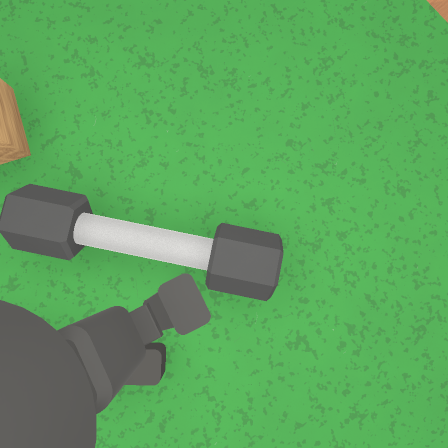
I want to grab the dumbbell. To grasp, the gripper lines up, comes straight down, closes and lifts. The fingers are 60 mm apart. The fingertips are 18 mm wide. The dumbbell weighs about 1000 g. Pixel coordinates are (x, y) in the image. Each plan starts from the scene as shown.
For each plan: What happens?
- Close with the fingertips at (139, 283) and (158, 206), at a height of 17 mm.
It's held firmly, and lifts cleanly.
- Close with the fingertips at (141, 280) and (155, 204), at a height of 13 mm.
It's held firmly, and lifts cleanly.
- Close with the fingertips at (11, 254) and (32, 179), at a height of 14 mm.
It swings in the fingers, since they grip too far from its center of mass.
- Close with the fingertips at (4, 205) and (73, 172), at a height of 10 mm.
It slips out as the fingers close.
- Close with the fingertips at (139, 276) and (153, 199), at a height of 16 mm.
It's held firmly, and lifts cleanly.
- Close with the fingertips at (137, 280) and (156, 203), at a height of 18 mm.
It's held firmly, and lifts cleanly.
